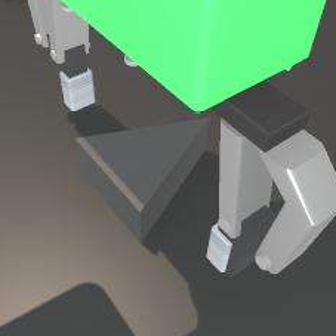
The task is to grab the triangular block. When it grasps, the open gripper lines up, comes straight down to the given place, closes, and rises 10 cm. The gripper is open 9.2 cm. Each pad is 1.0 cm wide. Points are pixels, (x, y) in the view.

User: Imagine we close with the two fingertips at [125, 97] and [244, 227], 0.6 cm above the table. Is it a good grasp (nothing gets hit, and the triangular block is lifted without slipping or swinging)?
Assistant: Yes.
